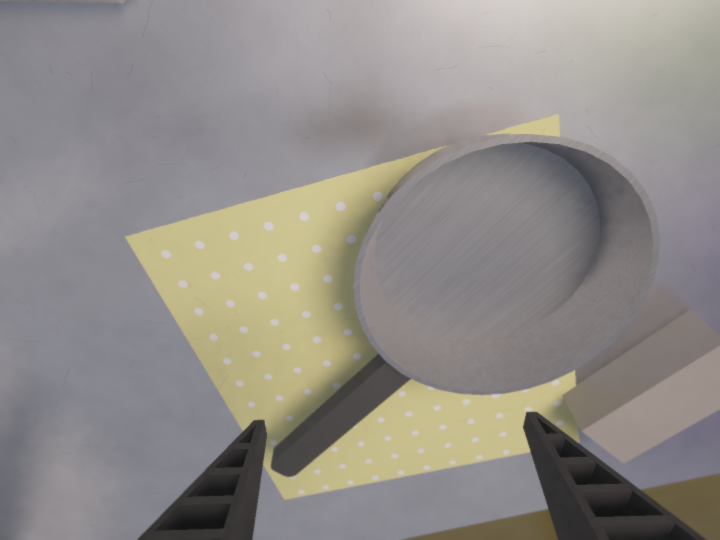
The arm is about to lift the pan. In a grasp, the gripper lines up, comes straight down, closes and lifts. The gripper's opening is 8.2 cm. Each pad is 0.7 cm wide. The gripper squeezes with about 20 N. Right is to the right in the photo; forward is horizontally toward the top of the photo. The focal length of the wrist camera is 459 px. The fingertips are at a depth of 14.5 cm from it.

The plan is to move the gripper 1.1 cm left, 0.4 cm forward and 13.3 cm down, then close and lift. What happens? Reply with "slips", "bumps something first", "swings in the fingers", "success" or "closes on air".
swings in the fingers

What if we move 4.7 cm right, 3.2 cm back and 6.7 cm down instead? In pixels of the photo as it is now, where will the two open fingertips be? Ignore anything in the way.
(393, 359) and (564, 354)

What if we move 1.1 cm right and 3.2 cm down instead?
(309, 359) and (526, 352)
